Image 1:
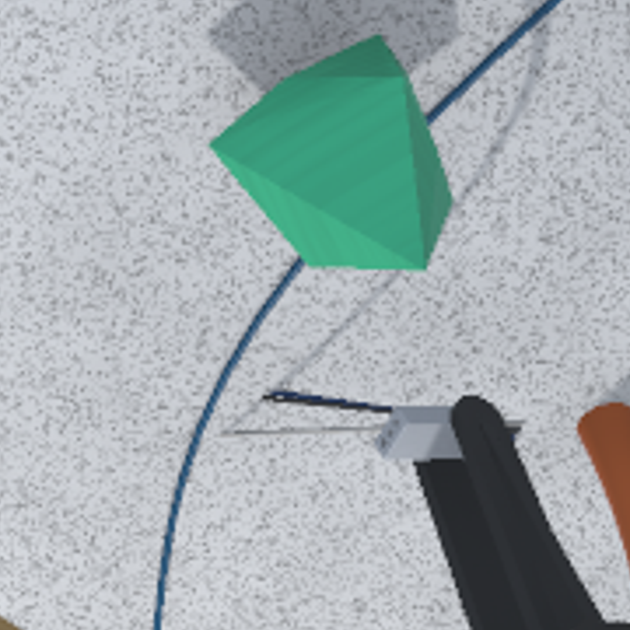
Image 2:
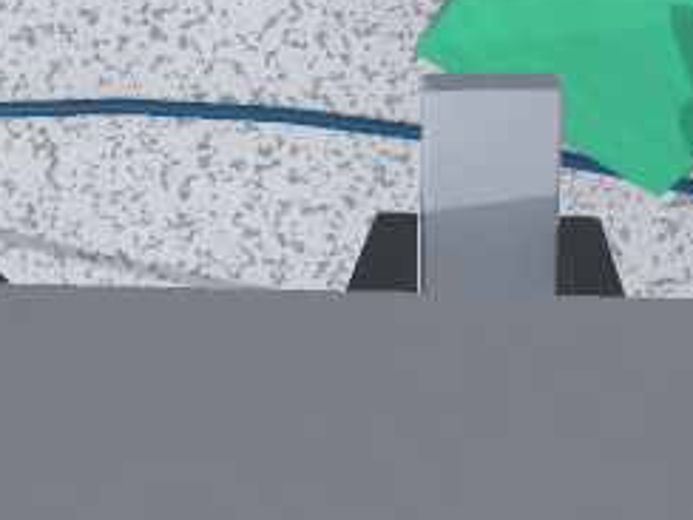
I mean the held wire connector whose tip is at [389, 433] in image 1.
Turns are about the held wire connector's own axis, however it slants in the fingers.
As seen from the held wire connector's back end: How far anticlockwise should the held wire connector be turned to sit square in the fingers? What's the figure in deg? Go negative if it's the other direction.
6

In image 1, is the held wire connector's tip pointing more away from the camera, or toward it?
Toward

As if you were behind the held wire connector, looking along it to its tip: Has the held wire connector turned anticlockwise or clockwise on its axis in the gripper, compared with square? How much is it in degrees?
6 deg clockwise

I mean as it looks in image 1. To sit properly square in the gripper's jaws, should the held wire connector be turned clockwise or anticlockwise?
Clockwise
